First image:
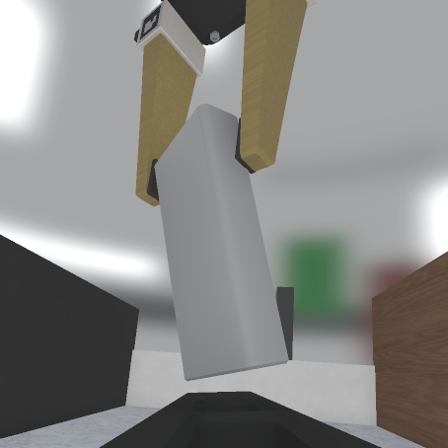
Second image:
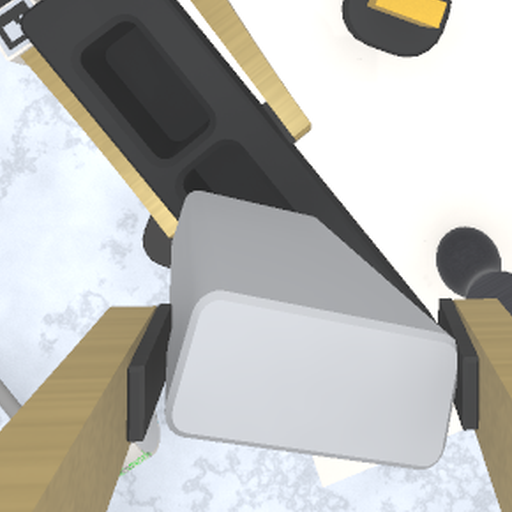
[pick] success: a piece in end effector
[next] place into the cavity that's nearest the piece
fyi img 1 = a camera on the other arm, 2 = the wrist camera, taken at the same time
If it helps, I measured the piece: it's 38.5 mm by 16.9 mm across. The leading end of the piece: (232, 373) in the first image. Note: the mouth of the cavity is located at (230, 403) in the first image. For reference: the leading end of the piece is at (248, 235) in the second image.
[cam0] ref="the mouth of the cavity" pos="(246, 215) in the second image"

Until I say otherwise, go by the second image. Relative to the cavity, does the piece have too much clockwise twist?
No.
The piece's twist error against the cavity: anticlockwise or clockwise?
The twist error is anticlockwise.
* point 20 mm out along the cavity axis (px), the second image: (246, 239)
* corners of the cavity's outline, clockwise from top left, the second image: (176, 183), (228, 140), (315, 246), (265, 291)
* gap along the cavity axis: 9 mm
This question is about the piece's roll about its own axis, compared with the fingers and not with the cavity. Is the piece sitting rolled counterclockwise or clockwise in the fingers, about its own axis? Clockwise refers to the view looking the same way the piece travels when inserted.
clockwise
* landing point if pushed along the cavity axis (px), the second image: (248, 224)
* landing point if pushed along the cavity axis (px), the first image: (233, 403)
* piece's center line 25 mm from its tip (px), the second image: (260, 259)
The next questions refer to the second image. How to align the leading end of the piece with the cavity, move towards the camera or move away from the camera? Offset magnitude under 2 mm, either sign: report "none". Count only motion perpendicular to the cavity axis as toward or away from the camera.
towards
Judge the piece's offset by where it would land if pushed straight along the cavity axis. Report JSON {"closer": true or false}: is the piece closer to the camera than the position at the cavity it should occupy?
{"closer": false}
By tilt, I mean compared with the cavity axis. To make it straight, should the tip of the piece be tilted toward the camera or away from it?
The tip should be tilted 6° toward the camera.
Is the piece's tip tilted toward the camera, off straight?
No.
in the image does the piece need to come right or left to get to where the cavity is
left
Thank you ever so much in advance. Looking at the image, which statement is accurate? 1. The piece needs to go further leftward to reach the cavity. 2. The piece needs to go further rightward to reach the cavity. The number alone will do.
1
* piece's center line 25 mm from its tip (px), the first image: (220, 299)
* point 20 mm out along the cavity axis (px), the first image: (229, 339)
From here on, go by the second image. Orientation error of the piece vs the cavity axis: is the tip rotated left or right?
left
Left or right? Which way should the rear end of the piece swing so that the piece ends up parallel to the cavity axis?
left
